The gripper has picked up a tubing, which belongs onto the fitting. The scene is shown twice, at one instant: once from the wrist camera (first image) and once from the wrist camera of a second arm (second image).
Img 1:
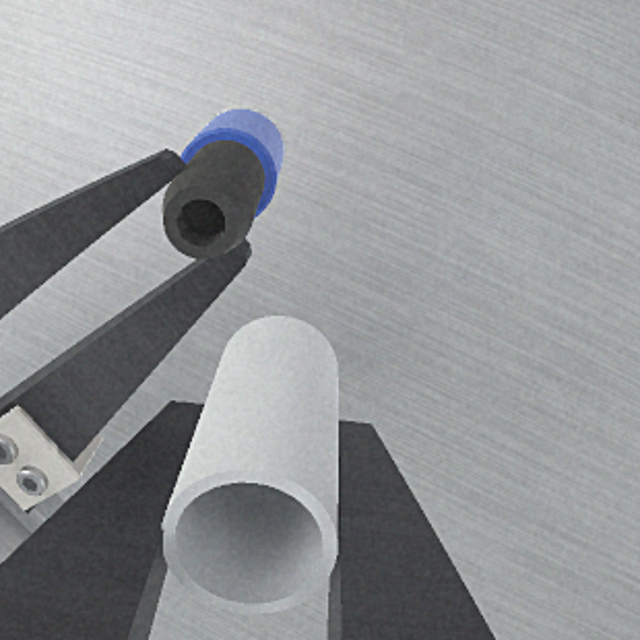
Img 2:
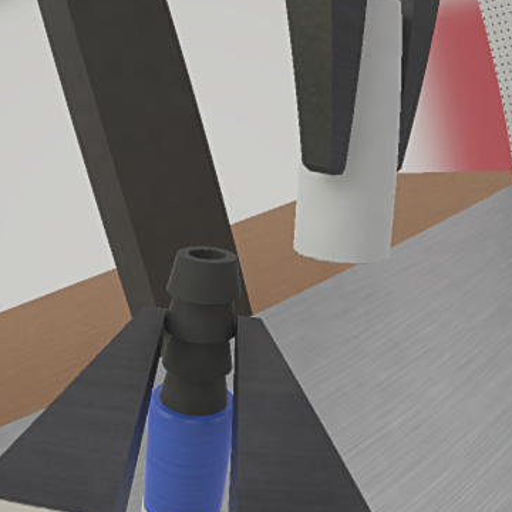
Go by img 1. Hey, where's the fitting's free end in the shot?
(200, 222)
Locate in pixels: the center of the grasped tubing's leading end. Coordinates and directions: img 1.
(279, 370)
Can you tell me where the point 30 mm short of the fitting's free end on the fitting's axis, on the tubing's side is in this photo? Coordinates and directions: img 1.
(154, 307)
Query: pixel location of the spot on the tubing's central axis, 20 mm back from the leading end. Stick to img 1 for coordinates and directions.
(267, 440)
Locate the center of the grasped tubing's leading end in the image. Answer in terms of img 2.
(341, 252)
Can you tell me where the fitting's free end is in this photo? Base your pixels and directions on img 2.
(207, 254)
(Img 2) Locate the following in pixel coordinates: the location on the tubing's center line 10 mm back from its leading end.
(346, 190)
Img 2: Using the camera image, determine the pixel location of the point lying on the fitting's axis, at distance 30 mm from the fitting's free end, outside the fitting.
(221, 71)
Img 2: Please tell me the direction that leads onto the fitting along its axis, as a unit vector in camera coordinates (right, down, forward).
[-0.06, 0.95, 0.29]
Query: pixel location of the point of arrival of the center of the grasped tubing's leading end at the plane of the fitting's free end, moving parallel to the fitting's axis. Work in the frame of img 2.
(338, 272)
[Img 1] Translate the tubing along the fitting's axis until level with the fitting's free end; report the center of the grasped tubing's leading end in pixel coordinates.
(280, 360)
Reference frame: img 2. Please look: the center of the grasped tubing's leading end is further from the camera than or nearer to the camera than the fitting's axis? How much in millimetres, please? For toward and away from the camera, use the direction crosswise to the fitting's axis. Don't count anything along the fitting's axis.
1.0 mm nearer
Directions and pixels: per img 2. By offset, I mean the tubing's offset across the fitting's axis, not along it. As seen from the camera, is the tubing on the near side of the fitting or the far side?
near
